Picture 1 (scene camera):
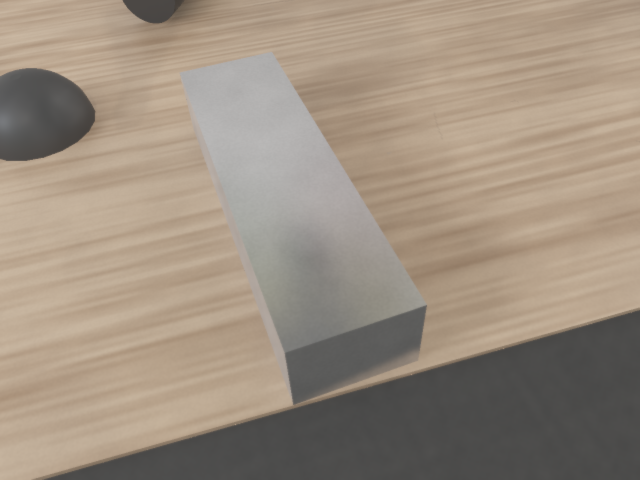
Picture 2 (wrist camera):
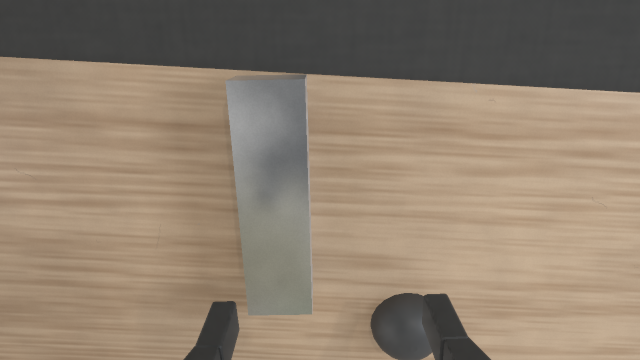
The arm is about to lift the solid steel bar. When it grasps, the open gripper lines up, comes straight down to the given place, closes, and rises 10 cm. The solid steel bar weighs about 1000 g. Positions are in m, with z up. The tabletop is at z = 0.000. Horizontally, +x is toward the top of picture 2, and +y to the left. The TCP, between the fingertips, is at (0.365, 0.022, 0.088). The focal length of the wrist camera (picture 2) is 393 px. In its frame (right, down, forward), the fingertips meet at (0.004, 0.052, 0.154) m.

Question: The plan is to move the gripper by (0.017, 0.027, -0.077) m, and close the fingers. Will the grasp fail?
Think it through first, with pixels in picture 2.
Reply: Open fingertips: (214, 199) and (342, 194)
Their height above the table: 0.011 m
Way in: clear.
The fingers overlap it by 0.016 m from their tips.
Width at the pads: 0.037 m
Once gripped, the pads press on it head-on.
Weight: about 1000 g
Center of mass: (276, 200), 0.001 m horizontally from the middle of where it's gripped
The pads can hold that.
Answer: No.
